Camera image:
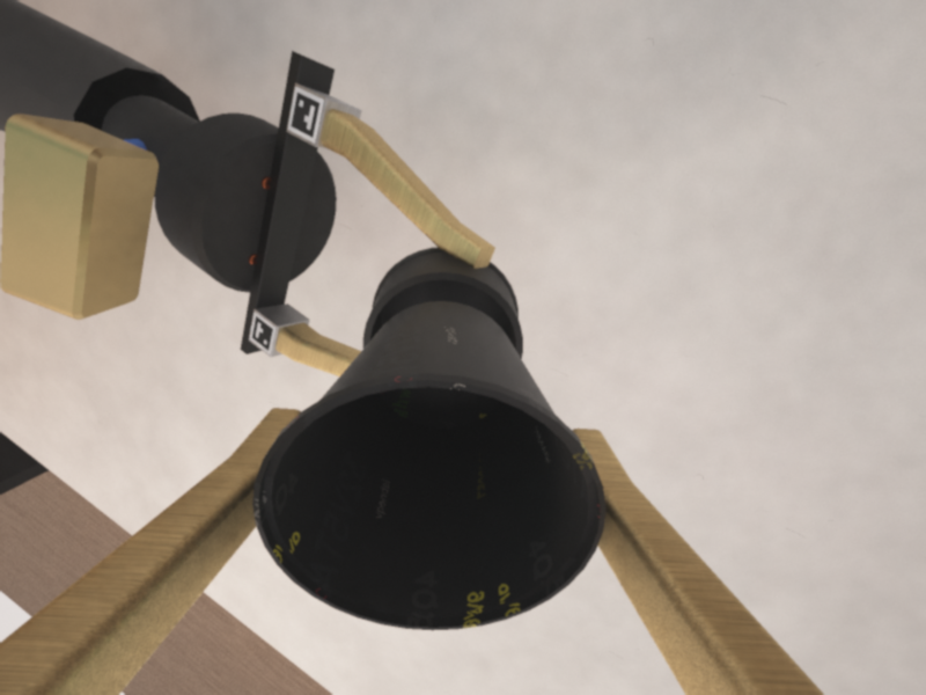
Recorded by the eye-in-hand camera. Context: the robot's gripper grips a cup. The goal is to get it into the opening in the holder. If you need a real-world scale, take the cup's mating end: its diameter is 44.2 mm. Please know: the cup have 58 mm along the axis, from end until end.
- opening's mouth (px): (443, 349)
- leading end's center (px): (442, 369)
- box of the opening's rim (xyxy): [370, 279, 516, 409]
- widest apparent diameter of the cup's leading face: 147 px
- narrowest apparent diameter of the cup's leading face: 126 px
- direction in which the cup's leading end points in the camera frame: [0.00, -0.46, 0.89]
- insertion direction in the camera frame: [-0.01, -0.46, 0.89]
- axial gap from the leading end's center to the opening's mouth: 0.0177 m
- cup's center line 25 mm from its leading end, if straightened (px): (438, 420)
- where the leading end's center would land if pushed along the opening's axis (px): (444, 343)

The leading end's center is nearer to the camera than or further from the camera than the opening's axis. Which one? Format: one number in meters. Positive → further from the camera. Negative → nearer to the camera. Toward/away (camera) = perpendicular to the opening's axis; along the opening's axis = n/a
-0.0025

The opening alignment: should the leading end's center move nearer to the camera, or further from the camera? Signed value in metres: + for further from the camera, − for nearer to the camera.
0.0025

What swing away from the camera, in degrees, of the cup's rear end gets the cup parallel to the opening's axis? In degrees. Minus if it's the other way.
0

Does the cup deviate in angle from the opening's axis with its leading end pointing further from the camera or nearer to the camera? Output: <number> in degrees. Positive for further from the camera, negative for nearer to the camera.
0
